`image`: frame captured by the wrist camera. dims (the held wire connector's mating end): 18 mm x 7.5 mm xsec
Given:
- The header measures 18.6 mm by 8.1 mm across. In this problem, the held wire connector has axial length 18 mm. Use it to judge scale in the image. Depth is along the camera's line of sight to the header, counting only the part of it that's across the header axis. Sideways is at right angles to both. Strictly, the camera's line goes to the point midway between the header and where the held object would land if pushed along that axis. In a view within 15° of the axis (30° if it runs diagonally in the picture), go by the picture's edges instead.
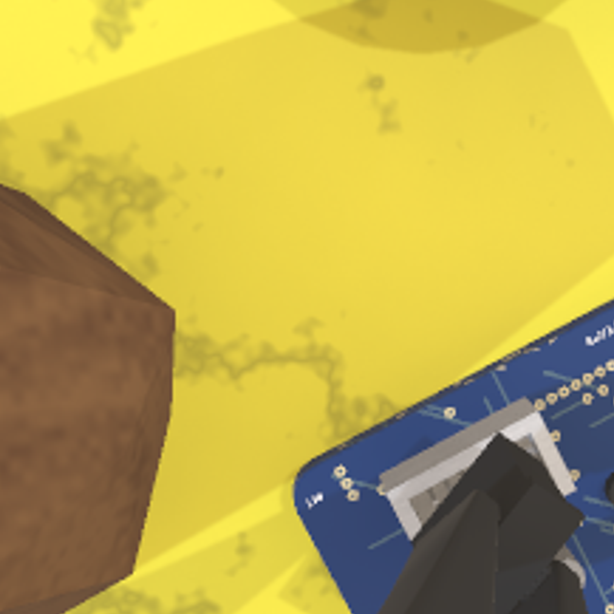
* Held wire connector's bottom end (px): x=476, y=500
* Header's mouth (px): x=482, y=491
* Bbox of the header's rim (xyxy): [408, 432, 555, 550]
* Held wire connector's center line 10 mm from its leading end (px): x=492, y=535
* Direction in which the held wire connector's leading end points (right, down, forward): [-0.24, -0.22, 0.95]
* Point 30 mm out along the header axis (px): x=534, y=572
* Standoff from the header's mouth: 7.9 mm
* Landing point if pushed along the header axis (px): x=465, y=481
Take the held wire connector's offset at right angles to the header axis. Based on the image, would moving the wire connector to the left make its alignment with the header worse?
Yes
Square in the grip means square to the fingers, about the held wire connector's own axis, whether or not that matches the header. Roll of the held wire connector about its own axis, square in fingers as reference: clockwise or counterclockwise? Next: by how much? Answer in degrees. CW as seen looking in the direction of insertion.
6° counterclockwise
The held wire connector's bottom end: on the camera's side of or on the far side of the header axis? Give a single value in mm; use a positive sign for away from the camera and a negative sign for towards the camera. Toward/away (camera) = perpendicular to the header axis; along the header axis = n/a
-2.5
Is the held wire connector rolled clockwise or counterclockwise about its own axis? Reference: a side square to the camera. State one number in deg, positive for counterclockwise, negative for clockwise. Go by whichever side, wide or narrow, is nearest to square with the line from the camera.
28
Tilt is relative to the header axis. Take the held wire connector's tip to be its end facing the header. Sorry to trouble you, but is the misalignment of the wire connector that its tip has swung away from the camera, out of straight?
No
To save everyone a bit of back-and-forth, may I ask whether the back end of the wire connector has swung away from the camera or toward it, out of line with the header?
Away
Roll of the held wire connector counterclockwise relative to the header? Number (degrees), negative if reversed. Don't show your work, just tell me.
26
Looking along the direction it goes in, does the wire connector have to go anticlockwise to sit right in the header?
No
